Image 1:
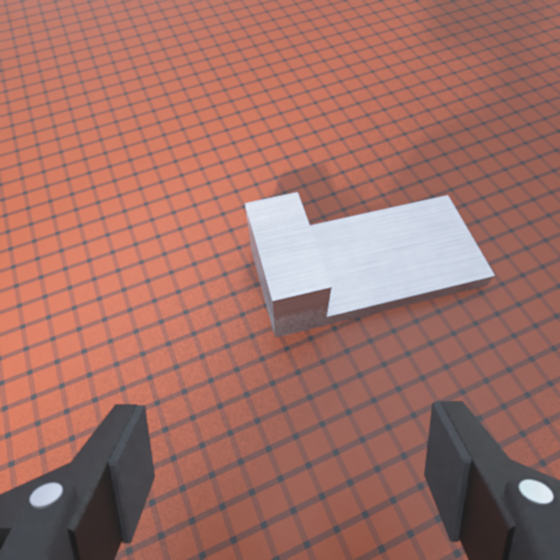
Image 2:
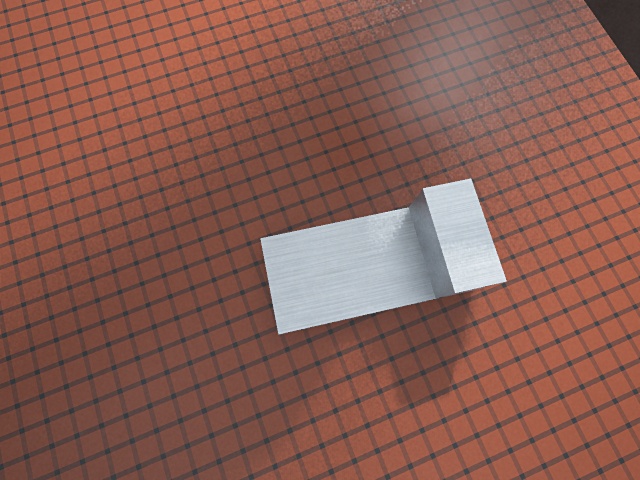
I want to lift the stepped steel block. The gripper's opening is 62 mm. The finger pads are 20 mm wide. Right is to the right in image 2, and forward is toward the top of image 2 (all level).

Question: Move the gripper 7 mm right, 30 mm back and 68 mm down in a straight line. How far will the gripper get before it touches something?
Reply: All the way
